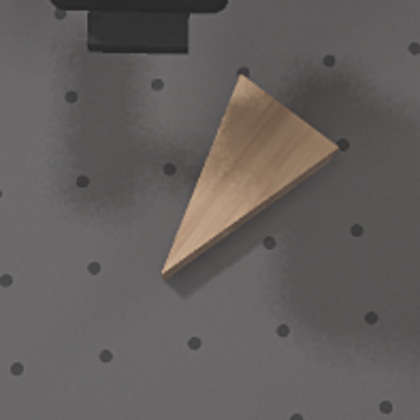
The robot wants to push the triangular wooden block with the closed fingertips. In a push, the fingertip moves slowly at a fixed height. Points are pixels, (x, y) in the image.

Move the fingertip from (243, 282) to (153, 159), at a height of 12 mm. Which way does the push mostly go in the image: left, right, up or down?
up

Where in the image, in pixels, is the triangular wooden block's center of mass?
(245, 171)

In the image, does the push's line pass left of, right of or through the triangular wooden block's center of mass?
Left of it

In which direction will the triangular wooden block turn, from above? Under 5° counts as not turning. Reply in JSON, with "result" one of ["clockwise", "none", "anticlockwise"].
{"result": "clockwise"}
